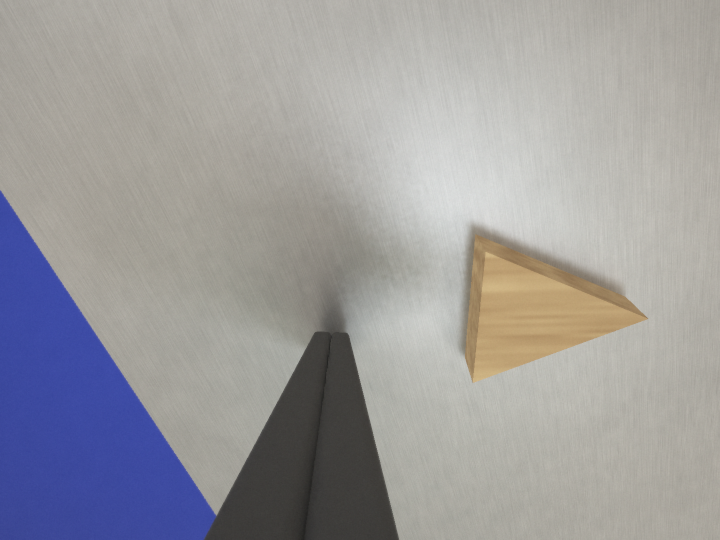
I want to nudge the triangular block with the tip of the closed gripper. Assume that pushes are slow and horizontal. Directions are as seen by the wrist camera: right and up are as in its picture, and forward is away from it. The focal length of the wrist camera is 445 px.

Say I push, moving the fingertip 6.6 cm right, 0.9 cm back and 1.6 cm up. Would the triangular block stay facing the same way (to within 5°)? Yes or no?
Yes

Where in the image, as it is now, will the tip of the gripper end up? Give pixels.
[511, 306]

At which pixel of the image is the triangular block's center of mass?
[527, 309]

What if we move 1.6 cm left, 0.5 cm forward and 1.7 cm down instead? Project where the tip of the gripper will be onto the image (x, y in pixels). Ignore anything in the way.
[291, 389]

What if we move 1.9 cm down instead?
[331, 397]

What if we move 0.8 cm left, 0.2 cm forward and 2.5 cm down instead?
[312, 411]
